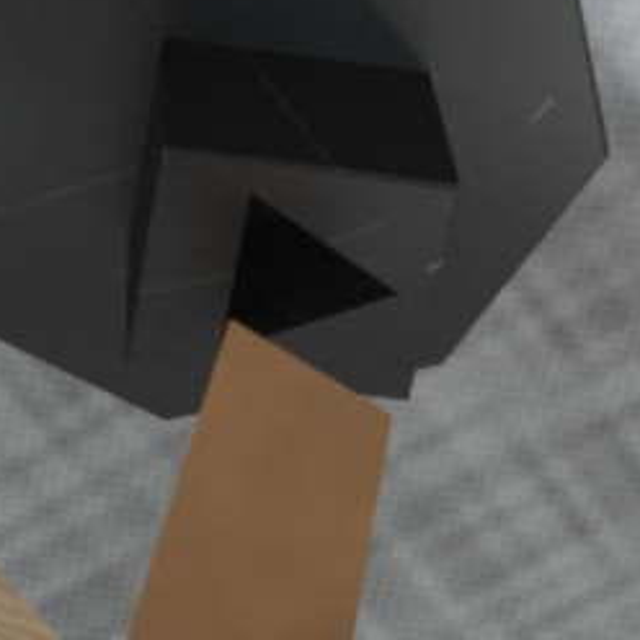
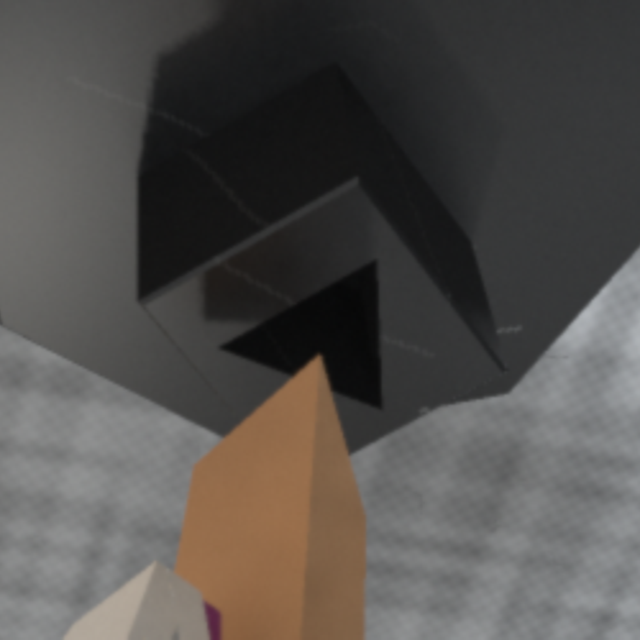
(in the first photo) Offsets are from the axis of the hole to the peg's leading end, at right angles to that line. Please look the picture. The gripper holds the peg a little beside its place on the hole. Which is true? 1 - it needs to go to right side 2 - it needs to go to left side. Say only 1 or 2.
1

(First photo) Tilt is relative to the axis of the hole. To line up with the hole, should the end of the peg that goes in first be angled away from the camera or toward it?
toward

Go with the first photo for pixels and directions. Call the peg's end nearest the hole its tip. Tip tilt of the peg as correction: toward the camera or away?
As correction, the tip should be tilted 3° toward the camera.

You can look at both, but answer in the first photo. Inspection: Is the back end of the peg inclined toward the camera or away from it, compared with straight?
The back end is inclined 3° toward the camera.

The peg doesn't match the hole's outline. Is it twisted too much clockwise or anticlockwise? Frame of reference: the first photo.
anticlockwise

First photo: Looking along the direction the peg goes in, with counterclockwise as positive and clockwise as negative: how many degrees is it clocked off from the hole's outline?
12°

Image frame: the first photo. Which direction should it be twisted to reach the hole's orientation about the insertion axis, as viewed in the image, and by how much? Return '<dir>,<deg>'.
clockwise,12

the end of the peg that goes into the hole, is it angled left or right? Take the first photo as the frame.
right

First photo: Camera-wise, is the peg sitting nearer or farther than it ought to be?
farther

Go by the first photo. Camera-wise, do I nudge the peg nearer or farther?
nearer

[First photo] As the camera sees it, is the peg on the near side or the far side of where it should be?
the far side
